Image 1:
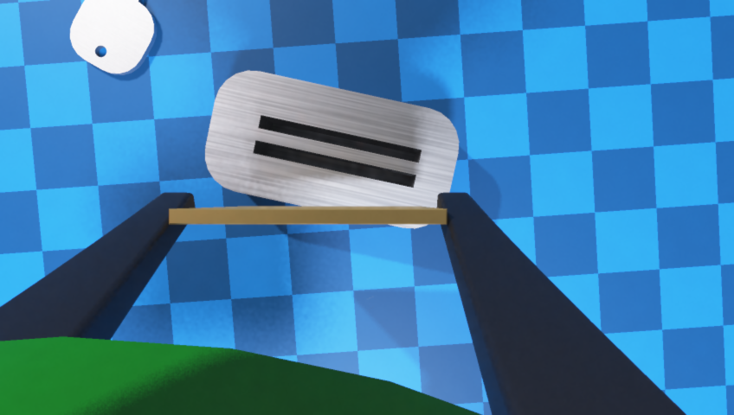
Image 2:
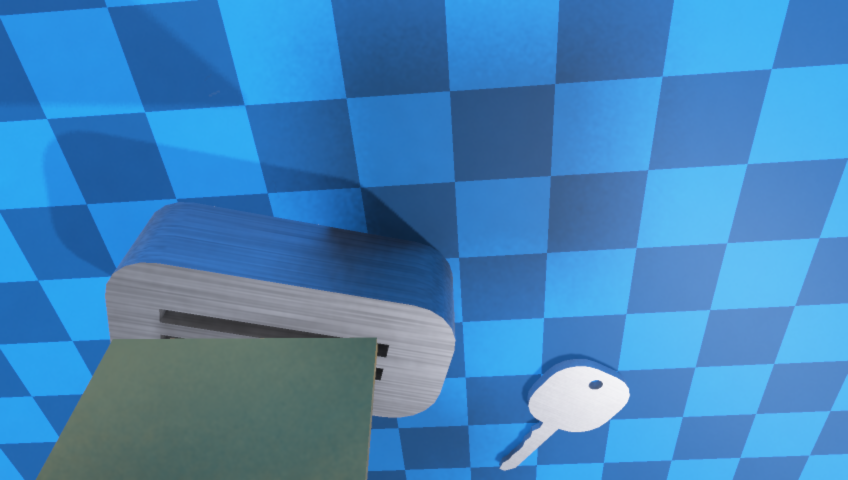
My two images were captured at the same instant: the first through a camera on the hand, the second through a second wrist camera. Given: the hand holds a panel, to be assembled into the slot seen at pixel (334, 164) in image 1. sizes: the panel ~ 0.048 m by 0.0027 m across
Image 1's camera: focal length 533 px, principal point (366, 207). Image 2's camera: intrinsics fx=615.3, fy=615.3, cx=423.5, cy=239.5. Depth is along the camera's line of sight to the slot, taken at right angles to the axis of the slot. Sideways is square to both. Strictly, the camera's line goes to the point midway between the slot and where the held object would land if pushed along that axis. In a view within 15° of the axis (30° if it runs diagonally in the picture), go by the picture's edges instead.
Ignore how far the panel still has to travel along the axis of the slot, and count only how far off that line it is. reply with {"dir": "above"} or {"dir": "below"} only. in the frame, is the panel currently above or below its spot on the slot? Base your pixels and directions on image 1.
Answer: {"dir": "below"}
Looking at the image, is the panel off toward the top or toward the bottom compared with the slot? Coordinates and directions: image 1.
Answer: It's off toward the bottom of the image.
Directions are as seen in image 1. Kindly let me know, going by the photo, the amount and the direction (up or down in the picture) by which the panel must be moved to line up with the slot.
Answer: Up, 13.4 mm
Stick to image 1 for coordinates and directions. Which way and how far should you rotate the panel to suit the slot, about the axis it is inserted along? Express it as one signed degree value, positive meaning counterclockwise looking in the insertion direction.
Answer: -12°
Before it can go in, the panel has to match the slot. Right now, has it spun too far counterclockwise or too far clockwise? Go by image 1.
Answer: counterclockwise
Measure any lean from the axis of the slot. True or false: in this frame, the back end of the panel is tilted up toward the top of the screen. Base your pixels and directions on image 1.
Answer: True
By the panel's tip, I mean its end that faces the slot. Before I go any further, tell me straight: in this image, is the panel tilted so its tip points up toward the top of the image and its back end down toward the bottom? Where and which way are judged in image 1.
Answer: No
